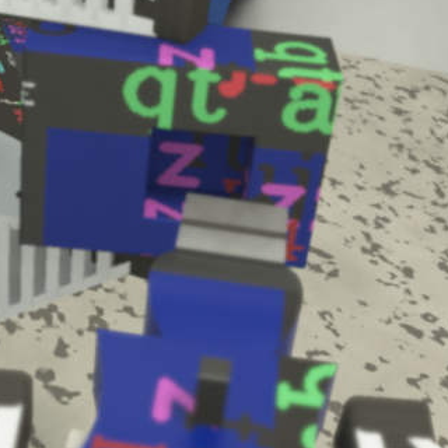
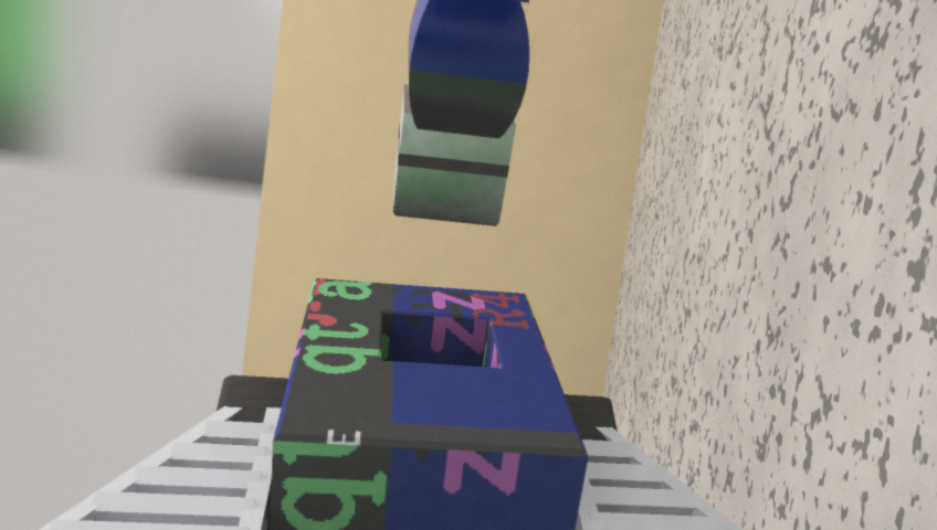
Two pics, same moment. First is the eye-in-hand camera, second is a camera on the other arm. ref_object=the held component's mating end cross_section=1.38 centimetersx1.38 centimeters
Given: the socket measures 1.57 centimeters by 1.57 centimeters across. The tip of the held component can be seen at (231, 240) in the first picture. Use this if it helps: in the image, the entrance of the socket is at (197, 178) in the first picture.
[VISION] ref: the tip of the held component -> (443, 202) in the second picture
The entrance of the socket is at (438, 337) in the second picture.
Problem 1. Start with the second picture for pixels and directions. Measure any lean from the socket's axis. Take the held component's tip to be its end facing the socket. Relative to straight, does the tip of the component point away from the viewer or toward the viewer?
away
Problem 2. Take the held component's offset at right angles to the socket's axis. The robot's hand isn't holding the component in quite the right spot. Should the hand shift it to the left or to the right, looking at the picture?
It should shift it to the right.
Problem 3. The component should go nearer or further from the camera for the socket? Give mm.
Nearer, 4 mm.
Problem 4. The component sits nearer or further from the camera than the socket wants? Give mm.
Further, 4 mm.
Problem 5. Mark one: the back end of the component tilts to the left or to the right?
right
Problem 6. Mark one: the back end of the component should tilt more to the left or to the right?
left
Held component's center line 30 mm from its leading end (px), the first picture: (212, 382)
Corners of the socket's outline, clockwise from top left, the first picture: (151, 128), (255, 138), (241, 226), (142, 217)
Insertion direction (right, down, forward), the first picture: [-0.03, -0.54, 0.84]
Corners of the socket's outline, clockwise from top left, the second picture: (382, 310), (489, 317), (501, 366), (381, 359)
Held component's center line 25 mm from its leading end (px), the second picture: (469, 14)
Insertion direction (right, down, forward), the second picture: [-0.11, 0.93, 0.34]
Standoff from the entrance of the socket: 1.8 cm
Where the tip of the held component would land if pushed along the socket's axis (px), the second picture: (431, 323)
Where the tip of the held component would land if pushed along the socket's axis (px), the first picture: (227, 176)
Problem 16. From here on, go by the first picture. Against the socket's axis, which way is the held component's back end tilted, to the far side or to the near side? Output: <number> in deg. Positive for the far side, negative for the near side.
0
